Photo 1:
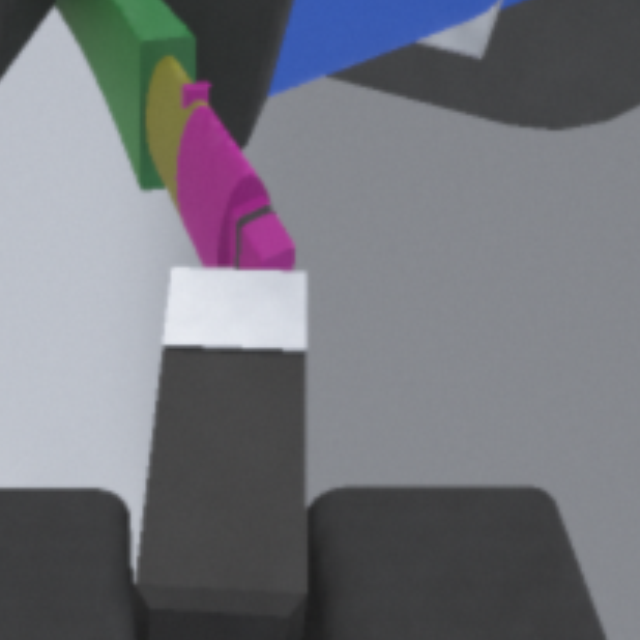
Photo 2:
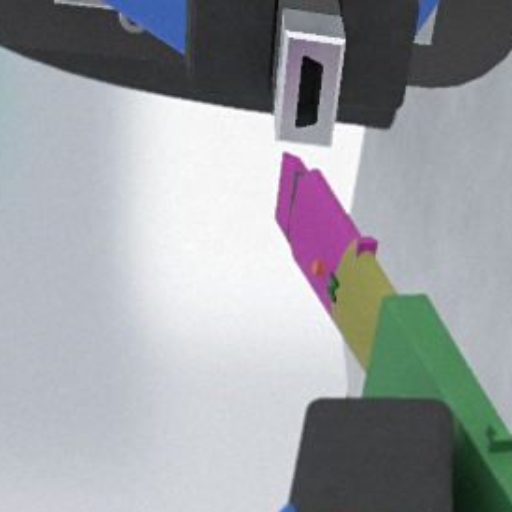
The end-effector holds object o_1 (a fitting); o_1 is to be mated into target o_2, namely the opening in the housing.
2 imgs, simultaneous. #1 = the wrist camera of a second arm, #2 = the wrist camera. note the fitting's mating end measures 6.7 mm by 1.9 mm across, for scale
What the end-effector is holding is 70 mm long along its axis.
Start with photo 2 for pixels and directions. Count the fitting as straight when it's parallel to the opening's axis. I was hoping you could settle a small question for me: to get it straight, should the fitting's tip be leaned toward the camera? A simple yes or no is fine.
No
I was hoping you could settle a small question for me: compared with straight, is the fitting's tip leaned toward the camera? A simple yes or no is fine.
Yes
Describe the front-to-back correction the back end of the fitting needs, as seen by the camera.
Leaning toward the camera
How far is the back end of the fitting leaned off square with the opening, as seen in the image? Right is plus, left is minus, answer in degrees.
15°
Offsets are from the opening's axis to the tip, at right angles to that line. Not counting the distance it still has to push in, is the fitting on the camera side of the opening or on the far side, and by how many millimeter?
On the far side, 3.1 mm.
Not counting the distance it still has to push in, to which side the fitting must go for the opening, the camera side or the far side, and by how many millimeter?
To the camera side, 3.1 mm.
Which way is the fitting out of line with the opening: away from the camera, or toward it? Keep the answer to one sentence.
It is out of line away from the camera.
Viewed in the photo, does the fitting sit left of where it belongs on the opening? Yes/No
Yes
